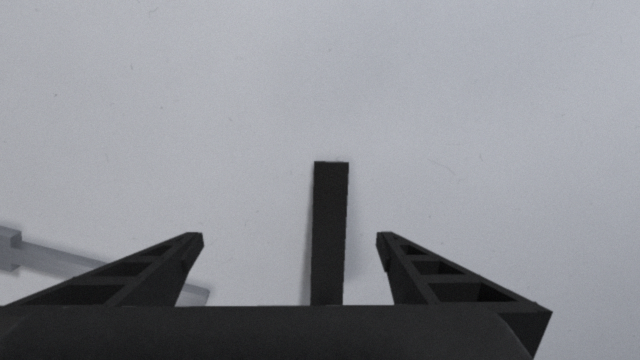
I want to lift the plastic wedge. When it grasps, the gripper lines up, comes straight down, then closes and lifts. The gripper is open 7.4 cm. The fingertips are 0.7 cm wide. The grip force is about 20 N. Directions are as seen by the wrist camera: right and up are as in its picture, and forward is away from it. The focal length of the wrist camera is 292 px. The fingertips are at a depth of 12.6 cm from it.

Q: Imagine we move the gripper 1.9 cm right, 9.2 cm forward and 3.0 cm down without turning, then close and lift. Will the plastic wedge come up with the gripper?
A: Yes.
